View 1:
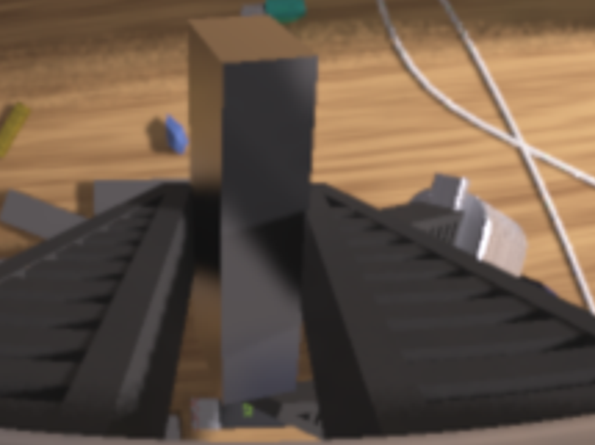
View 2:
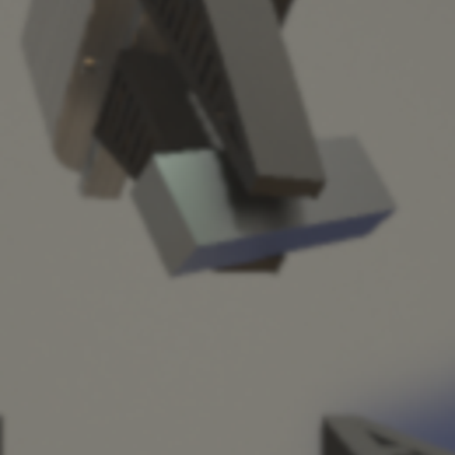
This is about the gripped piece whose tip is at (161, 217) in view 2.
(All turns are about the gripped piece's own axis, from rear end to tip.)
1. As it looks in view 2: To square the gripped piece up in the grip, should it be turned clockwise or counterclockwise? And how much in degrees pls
16 degrees counterclockwise

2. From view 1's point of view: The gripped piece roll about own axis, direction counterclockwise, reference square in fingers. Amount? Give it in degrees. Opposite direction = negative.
16

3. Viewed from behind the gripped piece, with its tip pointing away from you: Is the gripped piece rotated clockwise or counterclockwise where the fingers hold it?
counterclockwise

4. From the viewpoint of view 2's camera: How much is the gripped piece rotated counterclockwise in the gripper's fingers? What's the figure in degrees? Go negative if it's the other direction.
-16
